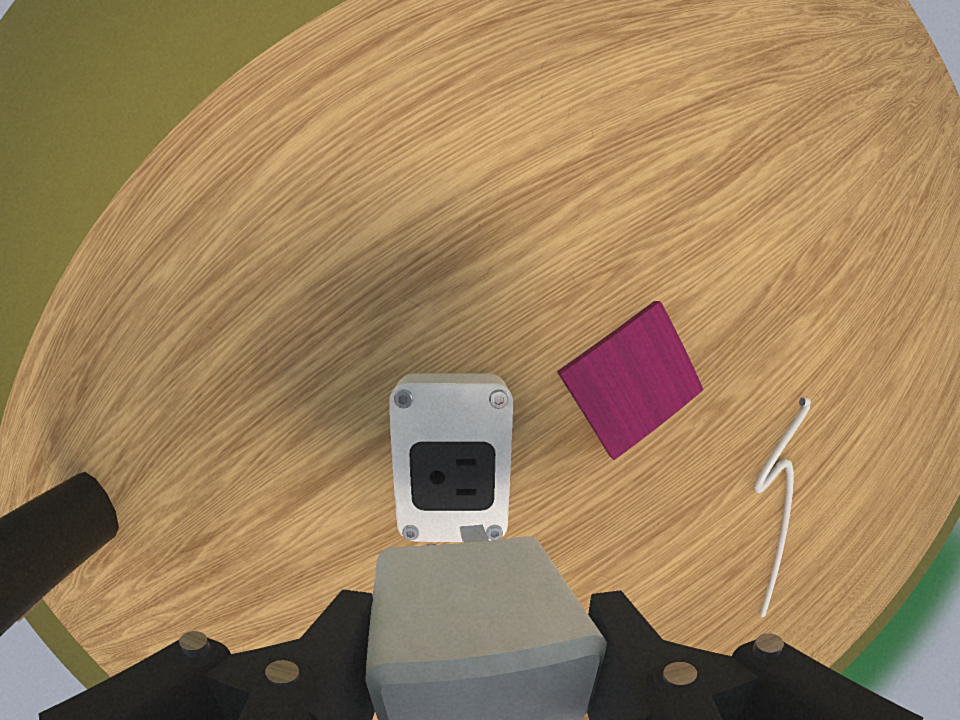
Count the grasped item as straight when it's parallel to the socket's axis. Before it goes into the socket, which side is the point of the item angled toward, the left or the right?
It's angled toward the left.

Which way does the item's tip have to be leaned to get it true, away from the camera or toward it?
Toward
